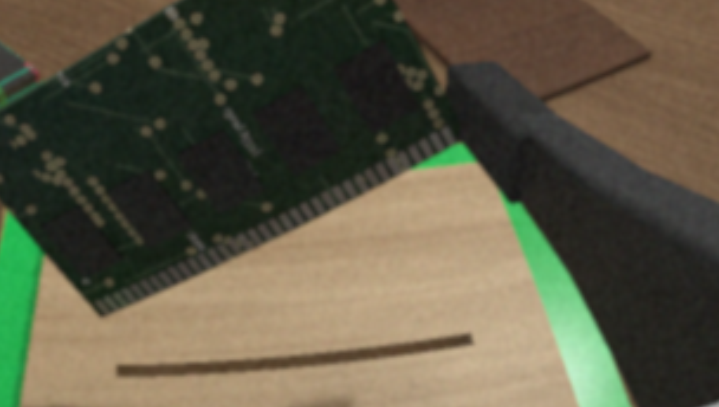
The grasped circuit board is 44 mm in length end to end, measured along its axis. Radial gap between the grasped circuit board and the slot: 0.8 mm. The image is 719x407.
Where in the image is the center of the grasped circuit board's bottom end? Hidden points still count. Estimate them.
[274, 237]
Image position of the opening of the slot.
[297, 361]
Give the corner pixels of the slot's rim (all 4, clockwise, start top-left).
[116, 364], [470, 332], [474, 344], [115, 377]
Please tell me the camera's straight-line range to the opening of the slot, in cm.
15.6 cm
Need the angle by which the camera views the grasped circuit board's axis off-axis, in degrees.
58.4
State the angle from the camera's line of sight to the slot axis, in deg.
30.4
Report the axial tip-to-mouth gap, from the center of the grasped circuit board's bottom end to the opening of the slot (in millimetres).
37.0
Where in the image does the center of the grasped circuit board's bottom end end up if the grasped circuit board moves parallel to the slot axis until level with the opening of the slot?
[275, 350]
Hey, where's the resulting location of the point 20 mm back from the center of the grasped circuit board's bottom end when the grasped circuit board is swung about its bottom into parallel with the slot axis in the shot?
[272, 153]
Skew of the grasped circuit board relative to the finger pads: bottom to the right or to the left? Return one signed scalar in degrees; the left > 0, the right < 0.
-29.4
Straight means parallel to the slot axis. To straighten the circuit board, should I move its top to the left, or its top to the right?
Top to the right
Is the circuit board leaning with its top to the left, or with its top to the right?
Top to the left
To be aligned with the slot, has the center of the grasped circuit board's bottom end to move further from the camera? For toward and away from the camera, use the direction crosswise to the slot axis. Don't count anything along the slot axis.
No
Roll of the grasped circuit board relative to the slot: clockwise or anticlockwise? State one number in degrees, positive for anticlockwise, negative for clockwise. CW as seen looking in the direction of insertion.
1.0
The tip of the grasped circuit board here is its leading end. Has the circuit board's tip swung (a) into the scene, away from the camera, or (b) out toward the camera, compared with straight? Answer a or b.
b
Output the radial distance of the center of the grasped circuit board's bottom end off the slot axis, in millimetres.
5.4
